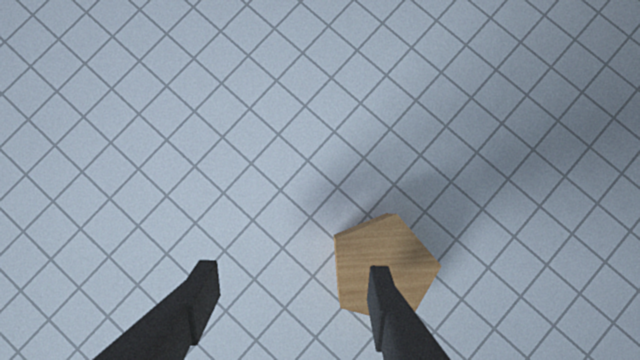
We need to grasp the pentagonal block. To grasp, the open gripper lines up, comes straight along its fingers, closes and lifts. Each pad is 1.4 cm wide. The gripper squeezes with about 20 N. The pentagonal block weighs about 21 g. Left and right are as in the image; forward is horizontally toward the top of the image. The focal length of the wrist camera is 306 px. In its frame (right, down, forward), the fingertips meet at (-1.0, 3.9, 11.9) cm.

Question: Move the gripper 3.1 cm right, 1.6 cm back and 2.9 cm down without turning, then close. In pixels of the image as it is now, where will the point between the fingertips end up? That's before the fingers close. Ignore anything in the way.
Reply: (363, 301)

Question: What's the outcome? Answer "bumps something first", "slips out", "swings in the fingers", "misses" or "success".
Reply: success
